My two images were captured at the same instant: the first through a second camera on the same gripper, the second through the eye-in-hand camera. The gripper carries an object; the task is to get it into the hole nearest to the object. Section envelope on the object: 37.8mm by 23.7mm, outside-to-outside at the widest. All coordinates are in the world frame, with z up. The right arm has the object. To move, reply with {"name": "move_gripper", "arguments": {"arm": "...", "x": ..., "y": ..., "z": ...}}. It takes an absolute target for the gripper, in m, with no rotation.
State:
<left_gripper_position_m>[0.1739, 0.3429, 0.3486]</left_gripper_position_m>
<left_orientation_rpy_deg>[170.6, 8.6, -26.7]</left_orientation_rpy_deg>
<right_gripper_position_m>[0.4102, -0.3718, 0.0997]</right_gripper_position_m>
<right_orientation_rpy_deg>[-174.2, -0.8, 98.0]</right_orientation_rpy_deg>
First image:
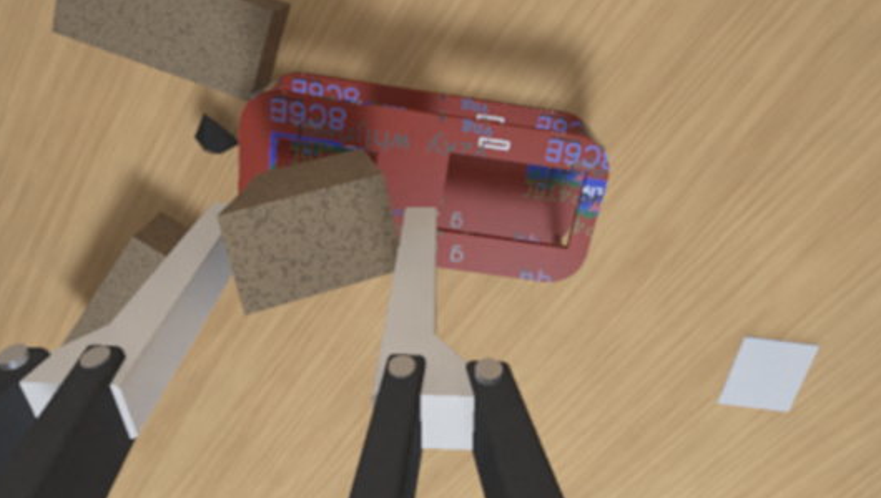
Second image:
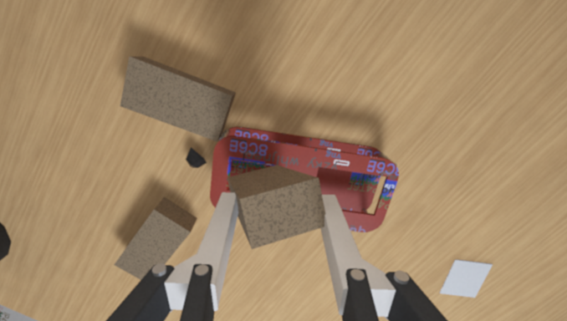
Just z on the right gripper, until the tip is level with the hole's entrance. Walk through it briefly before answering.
Now at [0.4102, -0.3718, 0.0997]
Move by [0.0000, 0.0000, -0.0172]
x: 0.4102 + 0.0000 = 0.4102
y: -0.3718 + 0.0000 = -0.3718
z: 0.0997 - 0.0172 = 0.0825
Answer: {"name": "move_gripper", "arguments": {"arm": "right", "x": 0.4102, "y": -0.3718, "z": 0.0825}}
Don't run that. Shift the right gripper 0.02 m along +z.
{"name": "move_gripper", "arguments": {"arm": "right", "x": 0.4102, "y": -0.3718, "z": 0.1197}}
